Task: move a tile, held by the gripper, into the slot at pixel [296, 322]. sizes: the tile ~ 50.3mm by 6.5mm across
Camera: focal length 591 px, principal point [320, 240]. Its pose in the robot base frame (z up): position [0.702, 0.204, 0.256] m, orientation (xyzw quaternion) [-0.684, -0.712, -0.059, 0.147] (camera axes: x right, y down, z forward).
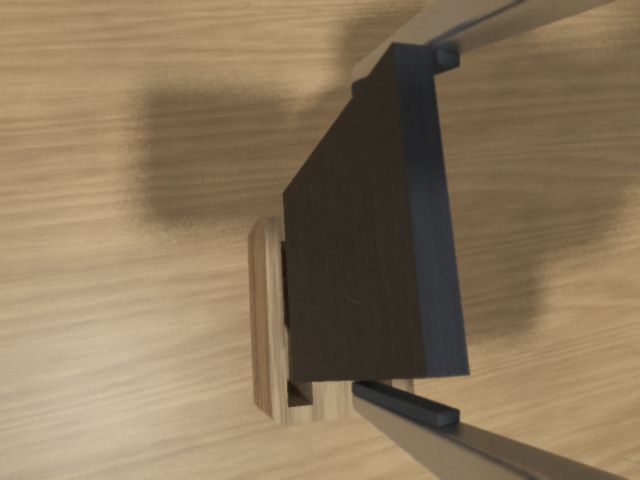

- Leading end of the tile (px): [299, 284]
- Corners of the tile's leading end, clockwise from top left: [282, 193], [305, 193], [317, 380], [292, 382]
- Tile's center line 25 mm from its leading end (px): [326, 266]
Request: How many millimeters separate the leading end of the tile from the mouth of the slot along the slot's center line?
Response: Can't tell exactly when looking along the axis: roughly 16 to 36 mm. A side view would help.
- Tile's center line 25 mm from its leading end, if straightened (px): [327, 279]
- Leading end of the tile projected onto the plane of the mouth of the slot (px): [273, 288]
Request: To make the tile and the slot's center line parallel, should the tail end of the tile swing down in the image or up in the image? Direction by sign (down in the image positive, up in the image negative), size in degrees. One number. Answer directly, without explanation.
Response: +7
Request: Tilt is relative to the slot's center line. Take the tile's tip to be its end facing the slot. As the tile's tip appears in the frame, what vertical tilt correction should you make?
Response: Tip tilted up
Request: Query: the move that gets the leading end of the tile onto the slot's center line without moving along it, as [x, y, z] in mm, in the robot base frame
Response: [10.3, 7.8, 0.0]
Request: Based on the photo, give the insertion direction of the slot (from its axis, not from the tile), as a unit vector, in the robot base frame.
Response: [0.00, 0.00, -1.00]
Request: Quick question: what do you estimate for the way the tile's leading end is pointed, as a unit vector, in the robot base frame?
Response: [0.12, 0.01, -0.99]
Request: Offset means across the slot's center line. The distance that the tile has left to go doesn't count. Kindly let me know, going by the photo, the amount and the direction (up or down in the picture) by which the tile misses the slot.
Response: Up, 10.5 mm
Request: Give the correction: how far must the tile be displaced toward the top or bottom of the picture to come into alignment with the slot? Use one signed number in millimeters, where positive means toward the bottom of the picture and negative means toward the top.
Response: +10.5 mm
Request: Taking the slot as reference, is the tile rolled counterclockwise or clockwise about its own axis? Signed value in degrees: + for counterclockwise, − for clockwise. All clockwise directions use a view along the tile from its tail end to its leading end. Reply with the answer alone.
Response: -1
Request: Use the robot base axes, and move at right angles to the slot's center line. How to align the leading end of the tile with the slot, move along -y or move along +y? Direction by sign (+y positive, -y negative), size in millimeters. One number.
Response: +7.8
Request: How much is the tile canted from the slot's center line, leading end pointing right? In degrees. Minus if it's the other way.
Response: 0
